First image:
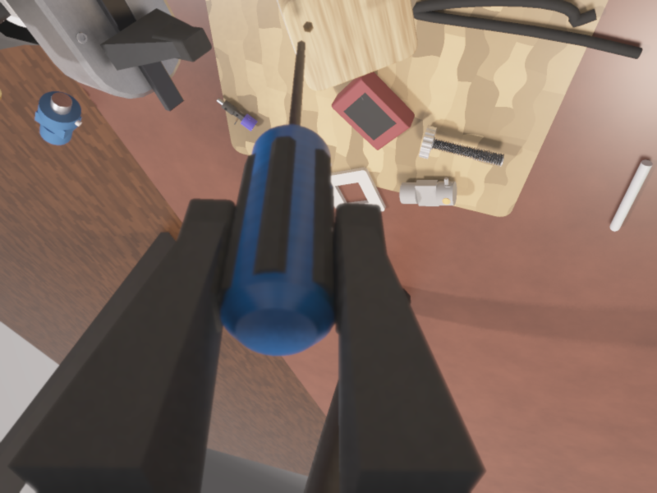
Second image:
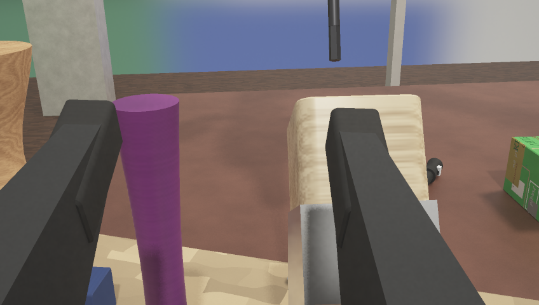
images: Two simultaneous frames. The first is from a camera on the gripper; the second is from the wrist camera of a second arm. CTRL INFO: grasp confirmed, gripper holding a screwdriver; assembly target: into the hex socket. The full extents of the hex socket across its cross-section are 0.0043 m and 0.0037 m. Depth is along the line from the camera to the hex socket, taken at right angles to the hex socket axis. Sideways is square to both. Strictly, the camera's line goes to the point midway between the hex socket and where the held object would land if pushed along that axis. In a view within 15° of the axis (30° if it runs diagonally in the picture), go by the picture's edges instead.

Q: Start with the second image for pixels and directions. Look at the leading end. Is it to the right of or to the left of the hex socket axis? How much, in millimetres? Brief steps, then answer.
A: Leading end at (335,60), hex socket at (330,102)
Gap along the axis ≈ 11.4 mm
Pushed straight in, it lands at (337,98)
Its miss has a component of 6.9 px to the right
Scale that way ≈ 3.43 px/mm
Offset = 6.9 / 3.43 = 2.0 mm
Answer: 2.0 mm right

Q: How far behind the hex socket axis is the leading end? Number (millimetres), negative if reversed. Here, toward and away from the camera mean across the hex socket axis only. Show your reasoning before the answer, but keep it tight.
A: The second image: leading end at (335,60), hex socket at (330,102)
The first image: leading end at (301,44), hex socket at (308,26)
Let g be the gap along the axis, d the offset away from the second image's camera, and s the offset to the right in the second image
s ≈ 2.0 mm
In the second image it looks 12.1 mm out along the axis: 0.97 g - 0.25 d = 12.1
In the first image it looks -4.9 mm across the axis (right is positive): 0.96 d - 0.28 s = -4.9
Solving: g = 11.3 mm, d = -4.5 mm
Answer: -4.5

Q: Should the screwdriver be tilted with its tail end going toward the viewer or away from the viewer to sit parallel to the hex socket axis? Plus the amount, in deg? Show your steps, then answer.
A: Leading end at (335,60)
10 mm back along its center line: (334,26)
If it were straight, that would be at (333,28)
The difference has a component of 2.3 px toward the viewer
At about 1.35 px/mm, that's 2.3 / 1.35 = 1.7 mm
Its tail end leans asin(1.7 / 10) = 10° that way, so its leading end points away from the viewer
Answer: 10° away

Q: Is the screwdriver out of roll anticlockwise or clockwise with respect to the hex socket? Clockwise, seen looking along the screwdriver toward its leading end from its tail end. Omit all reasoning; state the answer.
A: clockwise

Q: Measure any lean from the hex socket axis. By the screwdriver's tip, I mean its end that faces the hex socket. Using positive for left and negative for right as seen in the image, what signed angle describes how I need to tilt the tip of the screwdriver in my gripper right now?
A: -2°
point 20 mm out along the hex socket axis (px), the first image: (316,44)
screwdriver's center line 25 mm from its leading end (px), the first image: (298,74)
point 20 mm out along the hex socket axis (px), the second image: (327,39)
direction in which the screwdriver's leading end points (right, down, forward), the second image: [0.03, 1.00, 0.01]
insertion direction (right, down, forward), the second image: [0.04, 0.99, -0.16]
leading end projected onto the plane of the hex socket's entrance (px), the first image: (297,34)
